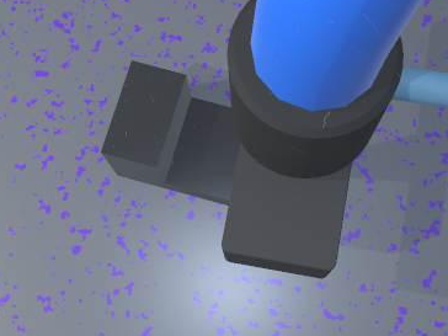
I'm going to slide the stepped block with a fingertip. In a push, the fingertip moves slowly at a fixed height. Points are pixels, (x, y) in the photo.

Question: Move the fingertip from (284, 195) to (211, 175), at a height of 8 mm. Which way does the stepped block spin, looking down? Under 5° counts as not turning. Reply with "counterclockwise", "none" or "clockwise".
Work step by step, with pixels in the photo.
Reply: In the photo, it goes mostly left.
The center of mass is at (170, 135). Projected to the push's height, it's at (172, 141).
The push's line passes below the center of mass.
Pushing left, below the center of mass, turns it clockwise.
Answer: clockwise
